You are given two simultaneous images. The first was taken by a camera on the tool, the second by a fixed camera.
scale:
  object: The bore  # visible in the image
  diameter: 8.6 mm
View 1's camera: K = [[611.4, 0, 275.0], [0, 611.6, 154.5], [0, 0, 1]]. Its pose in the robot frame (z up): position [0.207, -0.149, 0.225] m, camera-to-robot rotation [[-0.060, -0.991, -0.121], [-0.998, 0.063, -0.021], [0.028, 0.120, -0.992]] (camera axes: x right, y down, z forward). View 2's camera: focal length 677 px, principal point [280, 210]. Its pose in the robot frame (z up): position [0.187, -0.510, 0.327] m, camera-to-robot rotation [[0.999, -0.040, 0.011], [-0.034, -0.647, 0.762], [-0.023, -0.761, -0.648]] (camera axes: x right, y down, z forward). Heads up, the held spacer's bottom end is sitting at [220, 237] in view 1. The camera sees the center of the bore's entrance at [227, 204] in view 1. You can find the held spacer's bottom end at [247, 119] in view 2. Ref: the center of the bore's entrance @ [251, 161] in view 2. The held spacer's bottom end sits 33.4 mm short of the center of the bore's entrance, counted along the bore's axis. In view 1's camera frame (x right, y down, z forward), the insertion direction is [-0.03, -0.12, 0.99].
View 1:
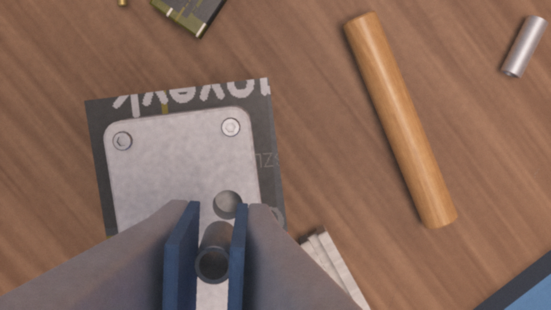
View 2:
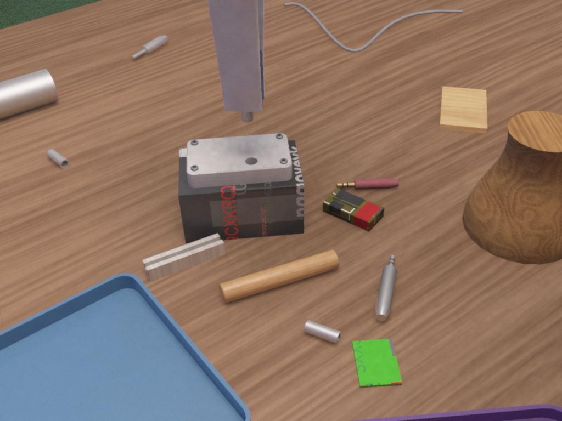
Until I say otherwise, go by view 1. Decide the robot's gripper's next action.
Shift the held spacer 1 mm up in the image. Then guide it straight in.
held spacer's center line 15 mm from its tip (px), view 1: [215, 256]
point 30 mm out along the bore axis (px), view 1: [221, 230]
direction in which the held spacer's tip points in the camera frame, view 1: [-0.03, -0.12, 0.99]
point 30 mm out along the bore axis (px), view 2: [248, 123]
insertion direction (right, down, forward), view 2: [0.02, 0.76, 0.65]
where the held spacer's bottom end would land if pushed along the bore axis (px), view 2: [250, 161]
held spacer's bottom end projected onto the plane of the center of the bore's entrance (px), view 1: [227, 207]
